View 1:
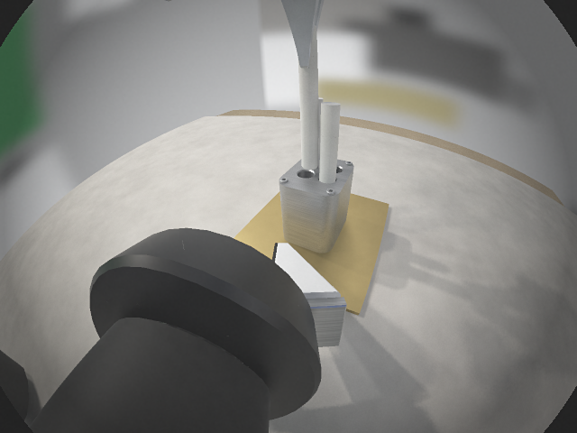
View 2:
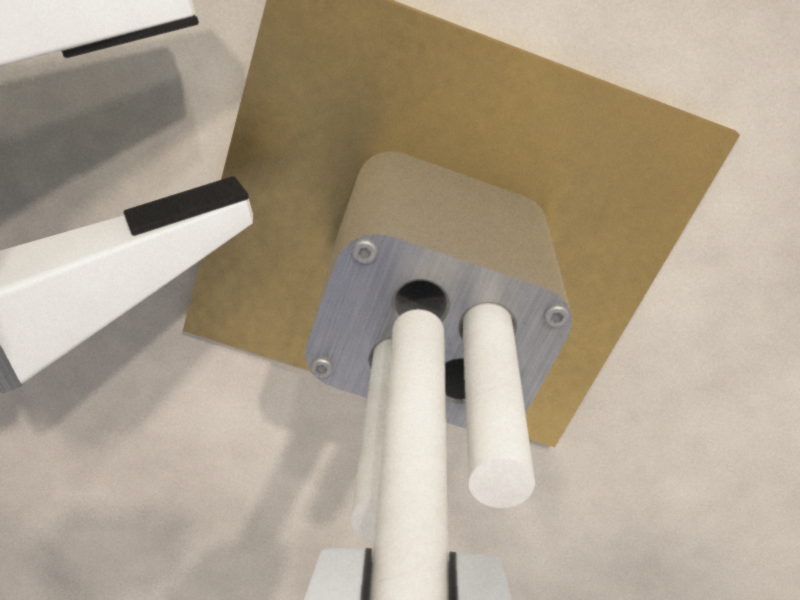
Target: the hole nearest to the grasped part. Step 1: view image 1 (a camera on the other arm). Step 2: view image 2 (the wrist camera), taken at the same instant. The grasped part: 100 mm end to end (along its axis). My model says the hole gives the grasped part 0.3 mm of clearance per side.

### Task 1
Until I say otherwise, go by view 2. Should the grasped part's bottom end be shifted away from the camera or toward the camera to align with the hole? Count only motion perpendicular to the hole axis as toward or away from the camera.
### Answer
toward
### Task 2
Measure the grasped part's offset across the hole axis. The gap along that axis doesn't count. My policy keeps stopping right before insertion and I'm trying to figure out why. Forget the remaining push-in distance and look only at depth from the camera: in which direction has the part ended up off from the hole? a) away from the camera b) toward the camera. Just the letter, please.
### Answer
a
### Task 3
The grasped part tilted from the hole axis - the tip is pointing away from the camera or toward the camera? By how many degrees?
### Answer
0°
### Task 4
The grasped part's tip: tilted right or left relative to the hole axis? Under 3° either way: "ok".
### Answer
ok
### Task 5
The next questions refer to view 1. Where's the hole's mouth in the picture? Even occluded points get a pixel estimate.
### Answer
(305, 173)
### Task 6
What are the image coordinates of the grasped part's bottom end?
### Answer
(309, 166)
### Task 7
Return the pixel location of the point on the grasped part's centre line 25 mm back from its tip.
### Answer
(309, 134)
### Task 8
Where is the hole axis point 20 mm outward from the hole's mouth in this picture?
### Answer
(305, 149)
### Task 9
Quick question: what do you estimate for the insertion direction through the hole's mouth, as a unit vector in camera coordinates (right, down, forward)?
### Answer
[0.05, 0.76, 0.64]
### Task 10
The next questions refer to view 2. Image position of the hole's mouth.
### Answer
(420, 304)
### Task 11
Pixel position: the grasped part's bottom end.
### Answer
(418, 329)
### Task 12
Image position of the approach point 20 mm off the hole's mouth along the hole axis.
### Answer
(418, 350)
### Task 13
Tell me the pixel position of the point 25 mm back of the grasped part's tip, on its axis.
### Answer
(416, 392)
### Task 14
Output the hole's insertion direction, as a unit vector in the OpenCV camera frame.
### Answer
[0.05, -0.50, 0.87]
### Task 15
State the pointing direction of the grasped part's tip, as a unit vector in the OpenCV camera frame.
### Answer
[0.04, -0.49, 0.87]
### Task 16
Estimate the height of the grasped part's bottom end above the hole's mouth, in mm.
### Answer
6 mm
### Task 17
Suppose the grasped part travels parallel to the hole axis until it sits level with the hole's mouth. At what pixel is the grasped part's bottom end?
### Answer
(419, 315)
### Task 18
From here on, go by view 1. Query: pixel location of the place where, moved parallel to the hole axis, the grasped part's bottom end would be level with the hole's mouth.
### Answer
(309, 174)
